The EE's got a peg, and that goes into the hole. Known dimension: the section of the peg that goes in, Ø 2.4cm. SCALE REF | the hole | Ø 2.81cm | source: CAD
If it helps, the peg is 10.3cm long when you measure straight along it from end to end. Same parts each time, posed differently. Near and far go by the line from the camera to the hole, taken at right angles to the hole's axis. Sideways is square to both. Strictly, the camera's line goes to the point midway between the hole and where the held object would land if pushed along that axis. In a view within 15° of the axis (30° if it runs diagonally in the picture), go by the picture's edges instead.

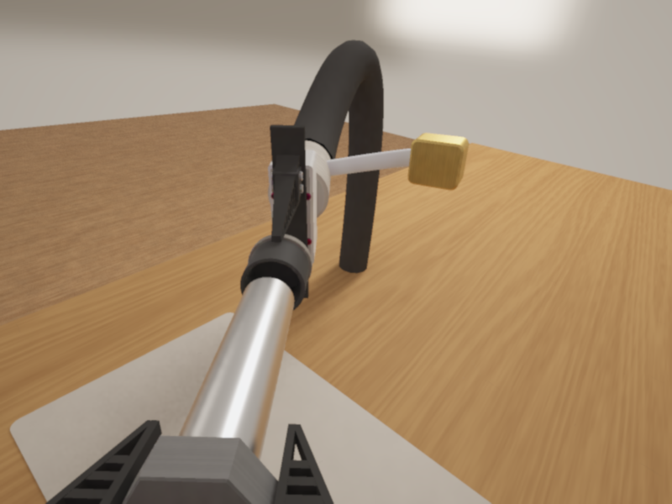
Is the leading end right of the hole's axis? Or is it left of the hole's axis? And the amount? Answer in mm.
0.0 mm
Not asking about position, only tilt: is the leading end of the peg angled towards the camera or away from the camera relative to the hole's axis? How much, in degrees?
0 deg
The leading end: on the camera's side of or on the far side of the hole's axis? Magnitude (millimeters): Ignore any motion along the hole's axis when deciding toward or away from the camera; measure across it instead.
0.0 mm

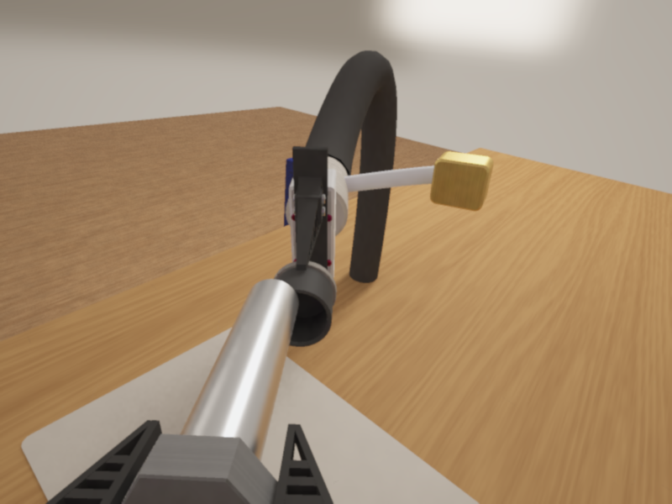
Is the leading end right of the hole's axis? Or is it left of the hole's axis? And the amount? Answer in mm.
left, 13.5 mm
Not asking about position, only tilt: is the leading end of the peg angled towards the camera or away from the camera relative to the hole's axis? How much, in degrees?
0 deg
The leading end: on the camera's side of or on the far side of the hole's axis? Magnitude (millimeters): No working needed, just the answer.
camera's side, 6.3 mm

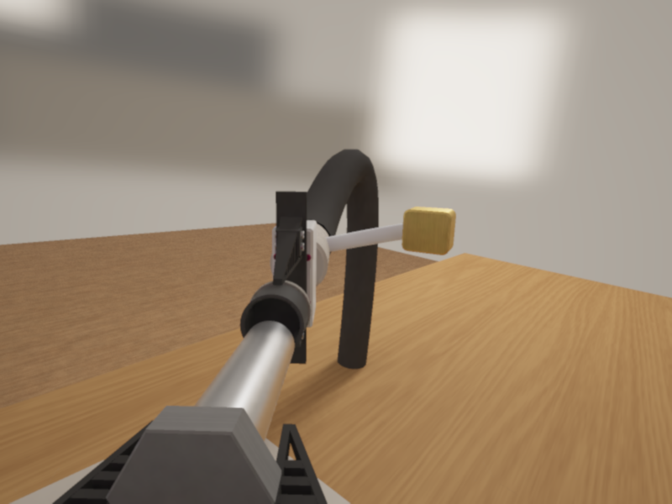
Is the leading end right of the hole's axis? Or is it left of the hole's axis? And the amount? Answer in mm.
right, 3.4 mm
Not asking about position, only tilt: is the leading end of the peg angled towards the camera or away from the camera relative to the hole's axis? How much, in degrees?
away, 1 deg
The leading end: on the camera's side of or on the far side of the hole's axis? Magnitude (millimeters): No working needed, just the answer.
far side, 5.7 mm

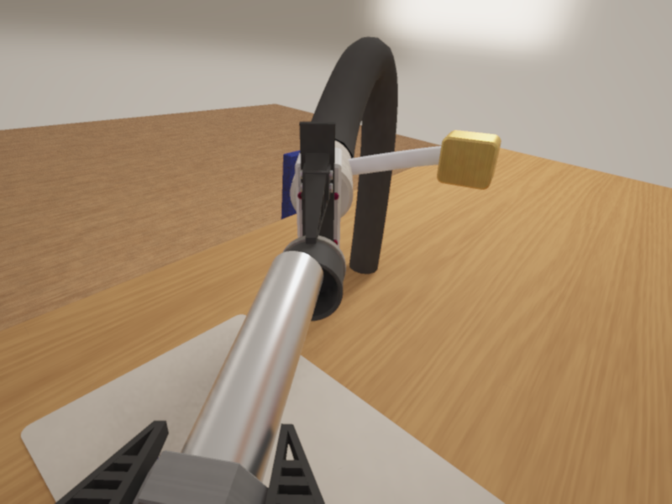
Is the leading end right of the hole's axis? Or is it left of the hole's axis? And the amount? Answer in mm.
left, 7.0 mm
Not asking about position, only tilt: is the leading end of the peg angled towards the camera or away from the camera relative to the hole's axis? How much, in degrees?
towards, 13 deg
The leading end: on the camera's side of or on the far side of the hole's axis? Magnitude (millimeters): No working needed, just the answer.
camera's side, 11.3 mm

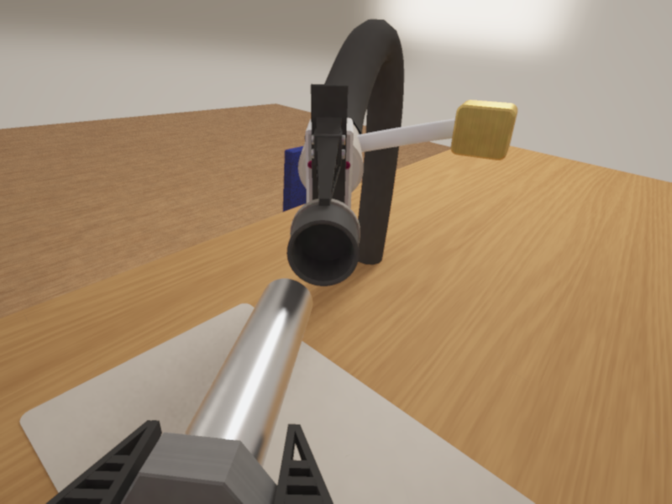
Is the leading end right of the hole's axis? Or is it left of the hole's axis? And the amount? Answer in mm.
left, 11.9 mm
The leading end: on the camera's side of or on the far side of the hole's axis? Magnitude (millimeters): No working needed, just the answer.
far side, 26.4 mm

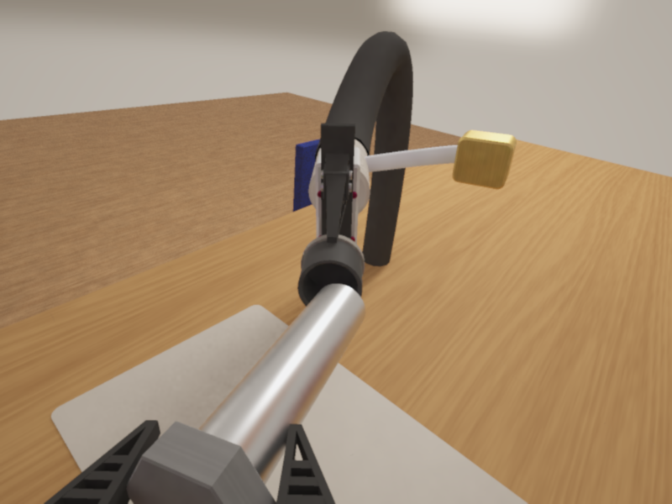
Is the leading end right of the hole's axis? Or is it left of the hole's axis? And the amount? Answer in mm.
right, 5.8 mm
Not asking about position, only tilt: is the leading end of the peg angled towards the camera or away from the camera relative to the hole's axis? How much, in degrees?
0 deg
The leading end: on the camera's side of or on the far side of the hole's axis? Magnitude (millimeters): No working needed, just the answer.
camera's side, 1.3 mm

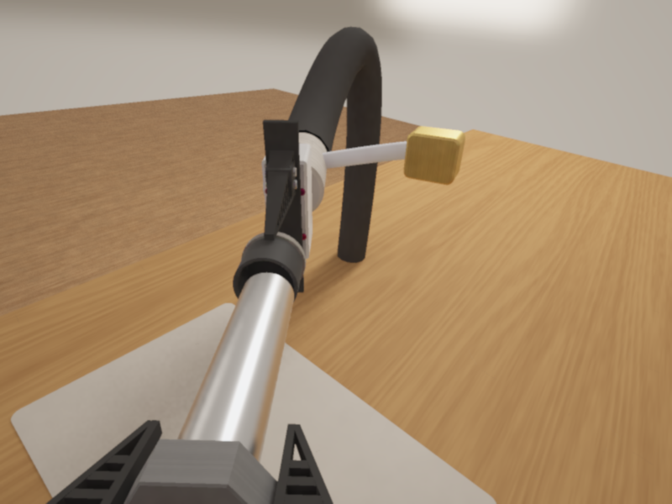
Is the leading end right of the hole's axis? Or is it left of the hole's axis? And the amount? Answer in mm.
right, 2.6 mm
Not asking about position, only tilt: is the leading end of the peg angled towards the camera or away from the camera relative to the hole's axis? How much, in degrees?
0 deg
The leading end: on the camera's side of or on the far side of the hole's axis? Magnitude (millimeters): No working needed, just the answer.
camera's side, 3.6 mm
